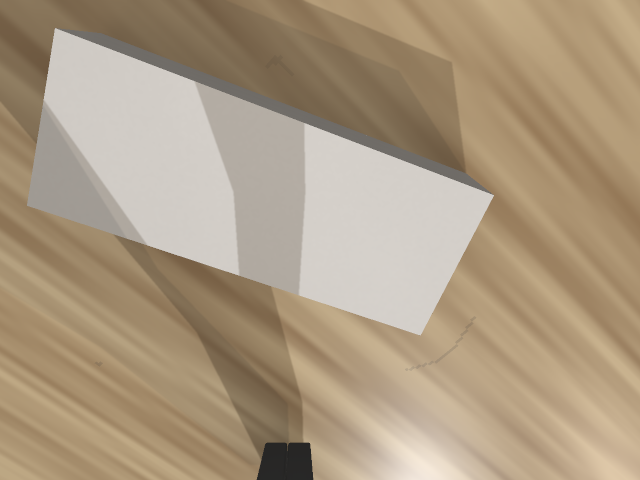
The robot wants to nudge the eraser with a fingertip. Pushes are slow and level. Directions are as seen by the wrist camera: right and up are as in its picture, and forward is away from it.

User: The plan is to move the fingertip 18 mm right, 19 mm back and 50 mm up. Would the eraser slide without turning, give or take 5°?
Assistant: No.
